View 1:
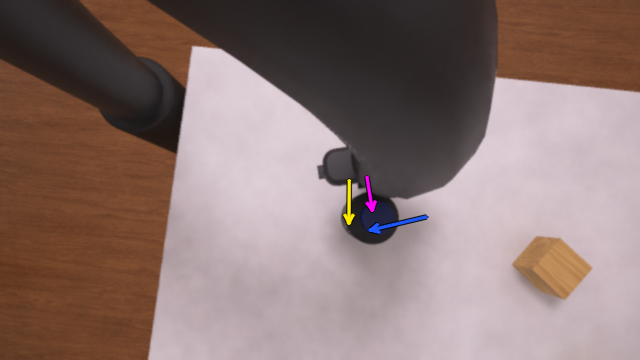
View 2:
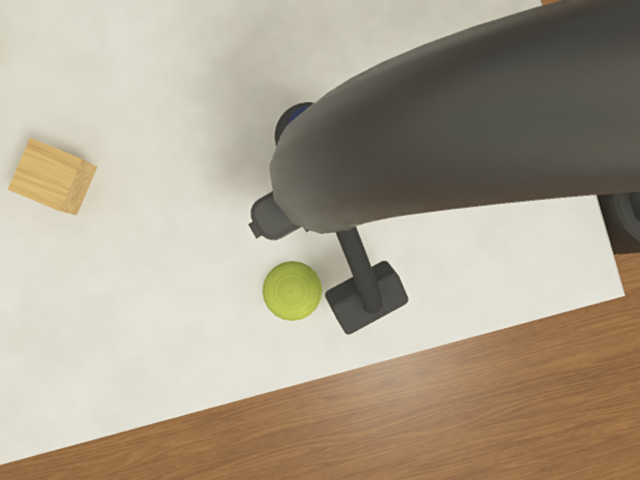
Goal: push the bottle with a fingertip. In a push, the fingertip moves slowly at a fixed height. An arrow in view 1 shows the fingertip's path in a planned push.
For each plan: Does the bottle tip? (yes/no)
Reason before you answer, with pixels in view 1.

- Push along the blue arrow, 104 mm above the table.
Center of mass: [368, 217]
Path: [426, 217] to [370, 230]
The push is 104 mm up, and the edge of the base is 25 mm past the center of mass.
Tipping takes table friction over about 0.2, and most tables have more.
Answer: yes
